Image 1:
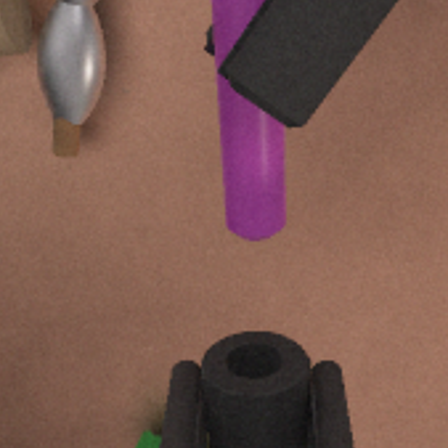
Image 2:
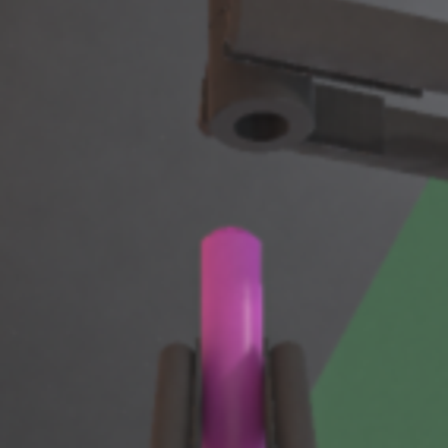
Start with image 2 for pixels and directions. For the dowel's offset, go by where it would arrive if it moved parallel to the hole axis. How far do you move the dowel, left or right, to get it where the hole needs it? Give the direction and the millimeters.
5.2 mm right
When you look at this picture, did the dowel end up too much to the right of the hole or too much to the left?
left
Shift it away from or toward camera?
Away
